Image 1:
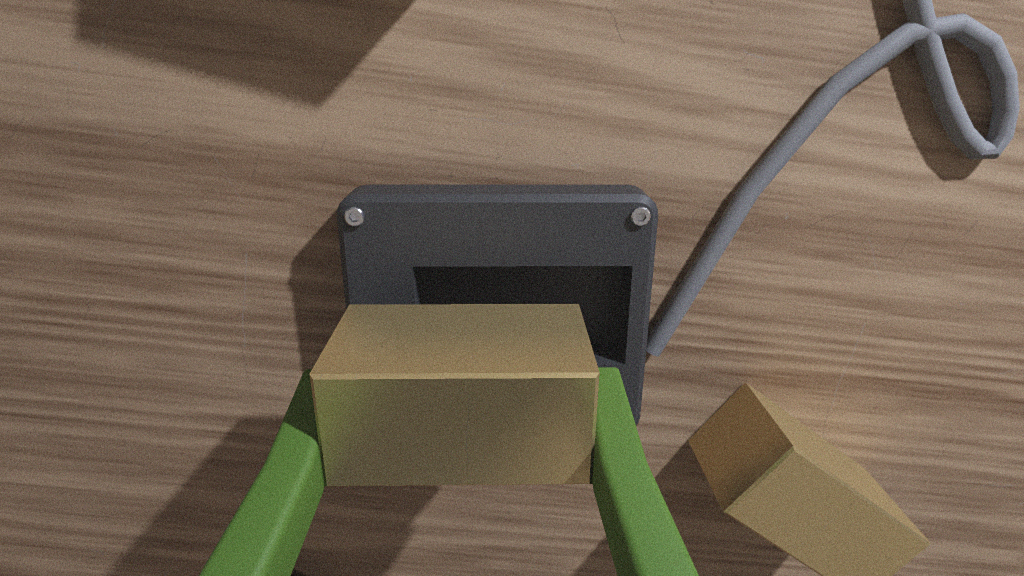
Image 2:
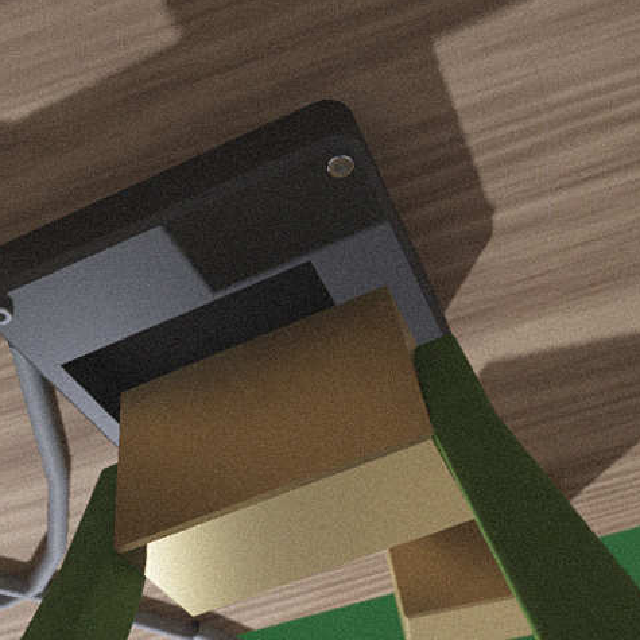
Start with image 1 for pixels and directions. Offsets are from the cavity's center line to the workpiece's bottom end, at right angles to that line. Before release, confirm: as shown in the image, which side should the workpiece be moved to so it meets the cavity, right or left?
Right

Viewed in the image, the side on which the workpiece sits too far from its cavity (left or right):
Left

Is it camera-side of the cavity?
No.
